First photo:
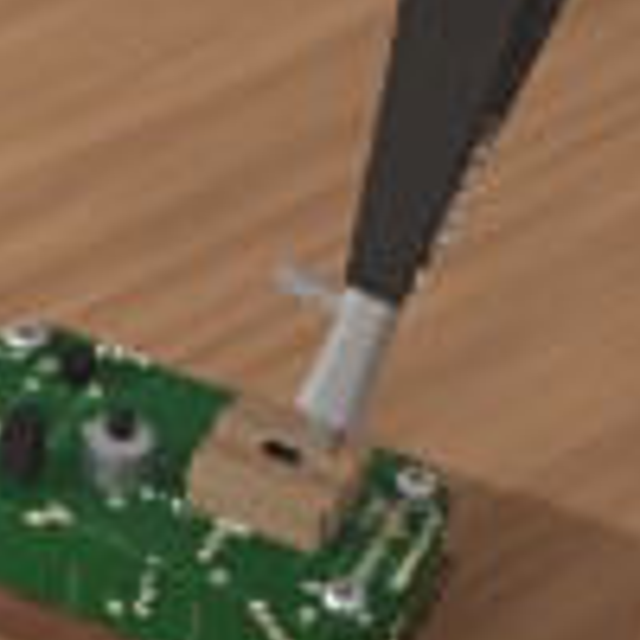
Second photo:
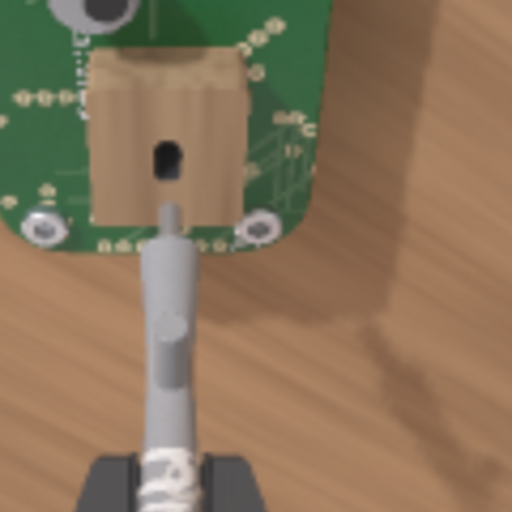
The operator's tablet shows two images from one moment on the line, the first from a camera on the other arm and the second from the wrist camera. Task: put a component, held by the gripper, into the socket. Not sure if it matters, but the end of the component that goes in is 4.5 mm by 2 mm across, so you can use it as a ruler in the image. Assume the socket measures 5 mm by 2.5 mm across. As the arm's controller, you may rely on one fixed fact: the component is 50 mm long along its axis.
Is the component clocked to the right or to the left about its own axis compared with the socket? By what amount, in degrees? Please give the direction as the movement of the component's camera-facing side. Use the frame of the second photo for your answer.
Can't tell exactly from this view: probably between 22 degrees left and 7 degrees right. A closer look or another angle would help.
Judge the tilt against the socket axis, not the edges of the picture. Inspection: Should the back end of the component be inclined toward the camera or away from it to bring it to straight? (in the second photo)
The back end should be inclined 8° toward the camera.
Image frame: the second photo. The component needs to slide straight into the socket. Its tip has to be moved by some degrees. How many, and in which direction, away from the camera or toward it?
8 degrees, away from the camera.
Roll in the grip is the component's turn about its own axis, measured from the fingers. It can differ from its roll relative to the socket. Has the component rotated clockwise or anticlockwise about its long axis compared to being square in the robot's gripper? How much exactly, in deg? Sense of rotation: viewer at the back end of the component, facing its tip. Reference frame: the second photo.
Hard to tell from this view: somewhere between 19 degrees clockwise and 10 degrees anticlockwise. I'd look again from closer, or from another side.
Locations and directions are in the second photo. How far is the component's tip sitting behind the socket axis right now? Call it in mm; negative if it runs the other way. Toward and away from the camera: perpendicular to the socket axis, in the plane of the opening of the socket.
4.2
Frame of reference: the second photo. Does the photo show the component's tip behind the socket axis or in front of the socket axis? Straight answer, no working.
behind
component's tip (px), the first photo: (320, 442)
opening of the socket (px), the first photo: (282, 452)
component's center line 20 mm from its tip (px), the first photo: (370, 313)
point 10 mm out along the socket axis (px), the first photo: (295, 385)
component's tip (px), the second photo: (170, 216)
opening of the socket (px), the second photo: (167, 161)
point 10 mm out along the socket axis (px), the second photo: (167, 236)
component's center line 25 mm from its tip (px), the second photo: (170, 450)
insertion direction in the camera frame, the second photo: [-0.01, -0.75, 0.66]
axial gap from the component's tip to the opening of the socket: 3.1 mm
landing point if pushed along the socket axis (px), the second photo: (170, 193)
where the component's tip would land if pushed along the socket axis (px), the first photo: (316, 463)
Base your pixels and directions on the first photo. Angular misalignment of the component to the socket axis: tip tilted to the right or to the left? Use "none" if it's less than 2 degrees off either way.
left
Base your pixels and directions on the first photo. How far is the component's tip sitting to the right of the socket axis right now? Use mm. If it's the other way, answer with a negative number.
4.1
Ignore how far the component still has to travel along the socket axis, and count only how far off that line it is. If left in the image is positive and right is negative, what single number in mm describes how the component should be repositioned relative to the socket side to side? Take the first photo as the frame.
+4.1 mm
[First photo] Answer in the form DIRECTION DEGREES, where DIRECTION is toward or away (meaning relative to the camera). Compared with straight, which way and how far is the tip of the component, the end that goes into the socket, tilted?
away 2
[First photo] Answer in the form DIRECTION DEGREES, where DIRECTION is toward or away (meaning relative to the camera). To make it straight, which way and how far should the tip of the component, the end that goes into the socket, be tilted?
toward 2
